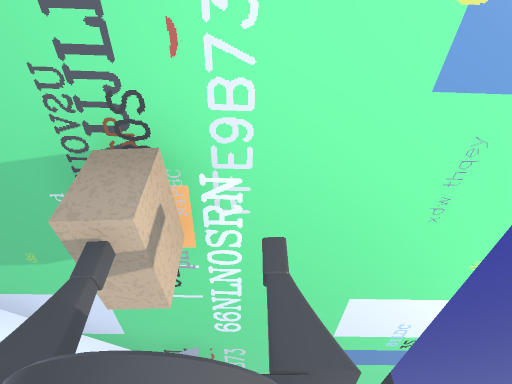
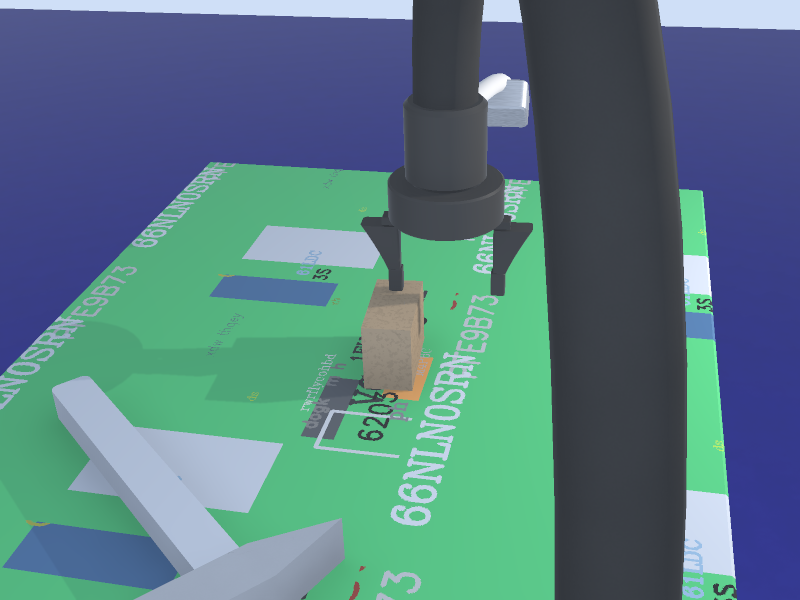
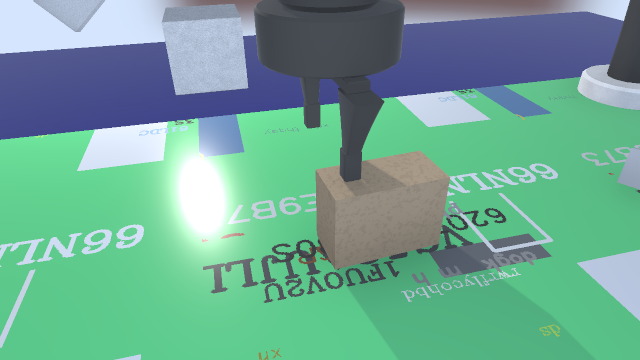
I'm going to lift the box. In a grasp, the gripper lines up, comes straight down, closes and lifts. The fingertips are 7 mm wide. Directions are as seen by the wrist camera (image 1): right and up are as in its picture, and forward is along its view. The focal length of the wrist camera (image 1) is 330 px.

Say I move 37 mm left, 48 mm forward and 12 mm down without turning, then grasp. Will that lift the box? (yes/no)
yes
